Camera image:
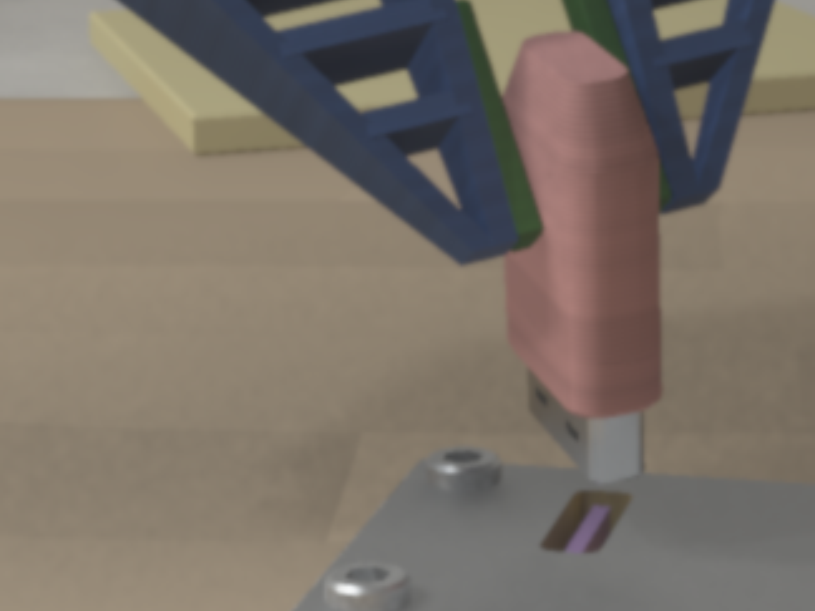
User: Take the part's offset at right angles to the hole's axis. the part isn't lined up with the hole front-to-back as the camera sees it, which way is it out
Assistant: forward, toward the camera
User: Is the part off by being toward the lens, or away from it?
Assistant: Toward the lens, 2.5 mm.
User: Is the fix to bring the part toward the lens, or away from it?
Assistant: Away from the lens, 2.5 mm.
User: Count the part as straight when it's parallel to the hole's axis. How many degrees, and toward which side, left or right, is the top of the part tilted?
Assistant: 2 degrees, left
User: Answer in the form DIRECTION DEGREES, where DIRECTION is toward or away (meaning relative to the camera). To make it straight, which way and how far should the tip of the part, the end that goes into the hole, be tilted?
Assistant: toward 9
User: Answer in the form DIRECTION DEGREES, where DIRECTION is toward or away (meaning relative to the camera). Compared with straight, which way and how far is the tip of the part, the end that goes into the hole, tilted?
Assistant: away 9
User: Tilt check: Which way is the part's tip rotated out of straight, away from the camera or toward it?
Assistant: The tip is rotated 9° away from the camera.
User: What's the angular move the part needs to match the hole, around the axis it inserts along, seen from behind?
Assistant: 33 degrees clockwise
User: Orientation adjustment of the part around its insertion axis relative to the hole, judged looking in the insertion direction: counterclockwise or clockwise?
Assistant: clockwise
